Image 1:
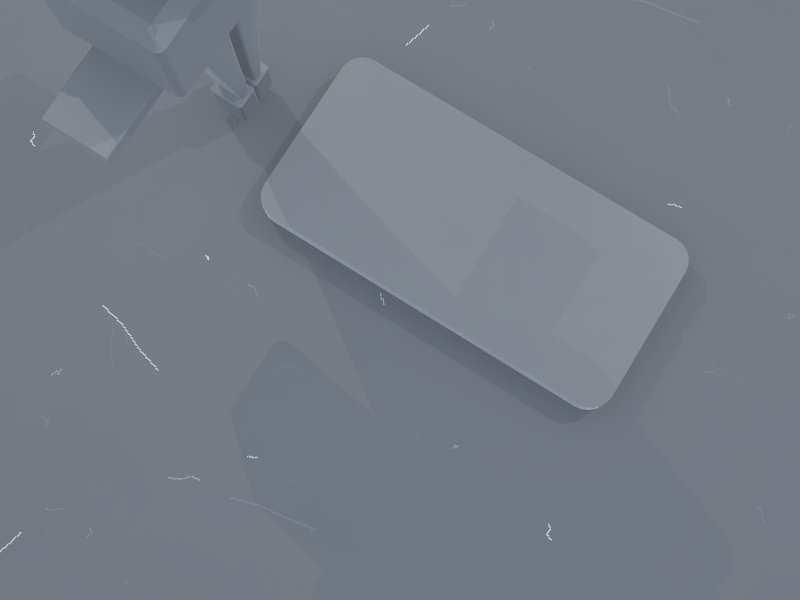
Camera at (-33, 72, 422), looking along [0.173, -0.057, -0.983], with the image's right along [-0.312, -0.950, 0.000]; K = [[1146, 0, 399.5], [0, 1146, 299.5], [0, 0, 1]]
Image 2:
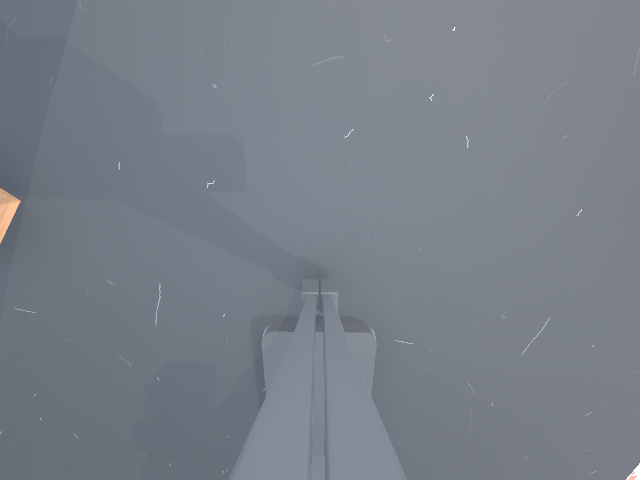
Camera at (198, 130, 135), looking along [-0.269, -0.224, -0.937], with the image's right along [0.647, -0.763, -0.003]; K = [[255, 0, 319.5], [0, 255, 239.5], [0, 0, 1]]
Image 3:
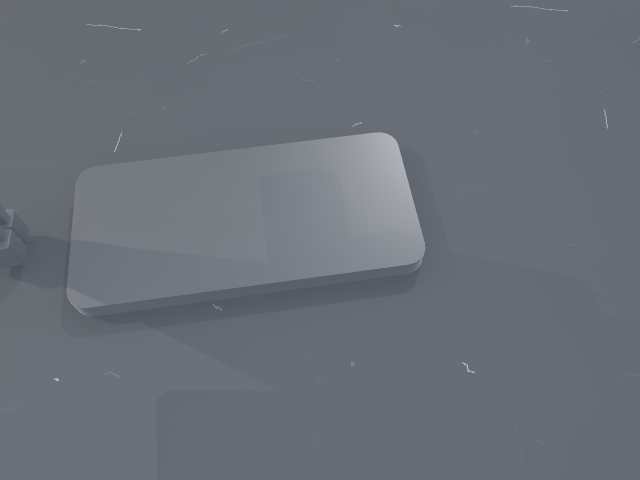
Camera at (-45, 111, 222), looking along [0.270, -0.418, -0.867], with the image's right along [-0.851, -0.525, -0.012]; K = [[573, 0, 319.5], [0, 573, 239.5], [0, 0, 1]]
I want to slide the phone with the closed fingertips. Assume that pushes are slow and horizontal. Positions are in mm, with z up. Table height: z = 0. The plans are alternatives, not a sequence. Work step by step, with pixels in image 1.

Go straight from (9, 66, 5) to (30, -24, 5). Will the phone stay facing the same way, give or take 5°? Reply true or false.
Center of mass: (472, 230)
Path: (378, 396) to (591, 268)
Looking along the push, its line passes 35 mm right of the center of mass.
Pushing on the right turns it counterclockwise.
Answer: false

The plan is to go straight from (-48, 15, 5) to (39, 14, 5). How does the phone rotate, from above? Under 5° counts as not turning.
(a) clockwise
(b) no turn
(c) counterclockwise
Center of mass: (472, 230)
Path: (563, 504) to (488, 276)
The line of the push goes through the center of mass.
The fingertip meets that side 49° from head-on, so it slides along it, and the force ends up right of the center of mass.
That turns it counterclockwise.
Answer: c

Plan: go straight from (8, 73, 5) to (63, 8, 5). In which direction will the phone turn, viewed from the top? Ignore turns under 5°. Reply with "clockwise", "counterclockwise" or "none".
Center of mass: (472, 230)
Path: (361, 404) to (483, 212)
The line of the push goes through the center of mass.
That leaves almost no lever to turn it.
Answer: none

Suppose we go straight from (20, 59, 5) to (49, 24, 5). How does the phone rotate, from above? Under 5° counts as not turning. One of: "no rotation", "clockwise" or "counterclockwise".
Center of mass: (472, 230)
Path: (389, 361) to (453, 260)
The line of the push goes through the center of mass.
That leaves almost no lever to turn it.
Answer: no rotation
